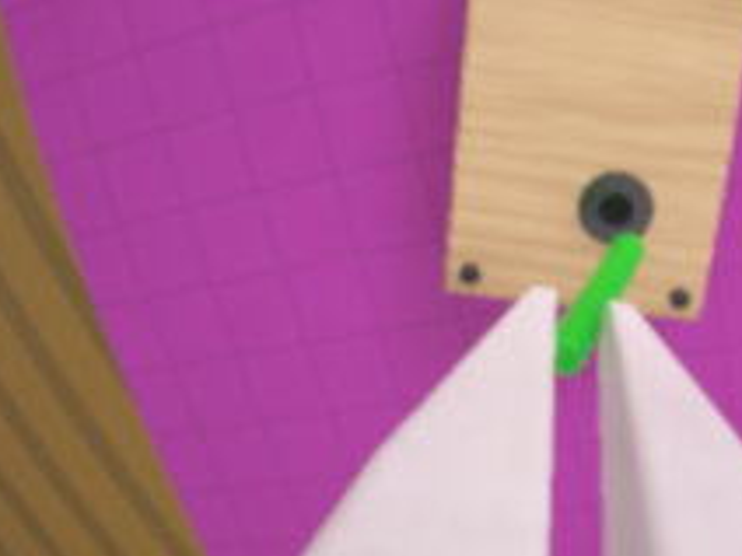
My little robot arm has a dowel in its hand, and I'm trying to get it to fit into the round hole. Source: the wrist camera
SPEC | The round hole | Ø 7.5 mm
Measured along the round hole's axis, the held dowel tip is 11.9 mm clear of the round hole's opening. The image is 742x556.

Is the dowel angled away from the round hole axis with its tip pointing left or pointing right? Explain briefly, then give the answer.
Tip at (629, 248)
30 mm back along its center line: (583, 323)
If it were straight, that would be at (639, 310)
The difference has a component of 57.9 px left
At about 5.96 px/mm, that's 57.9 / 5.96 = 9.7 mm
Its tail end leans asin(9.7 / 30) = 19° that way, so its tip points right
So: right
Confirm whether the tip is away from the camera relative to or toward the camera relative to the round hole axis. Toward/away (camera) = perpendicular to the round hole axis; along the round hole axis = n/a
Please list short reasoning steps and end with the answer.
Tip at (629, 248), round hole at (616, 210)
Gap along the axis ≈ 11.9 mm
Pushed straight in, it lands at (626, 229)
Its miss has a component of 20.3 px away from the camera
Scale that way ≈ 4.5 px/mm
Offset = 20.3 / 4.5 = 4.5 mm
So: away
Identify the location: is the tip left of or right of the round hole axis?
right
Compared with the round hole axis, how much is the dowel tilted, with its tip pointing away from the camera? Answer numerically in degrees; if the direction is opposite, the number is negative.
-3
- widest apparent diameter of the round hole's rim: 36 px
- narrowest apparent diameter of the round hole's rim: 34 px
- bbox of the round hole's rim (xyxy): [598, 193, 633, 227]
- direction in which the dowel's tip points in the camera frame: [0.34, -0.45, 0.83]
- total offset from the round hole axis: 4.8 mm
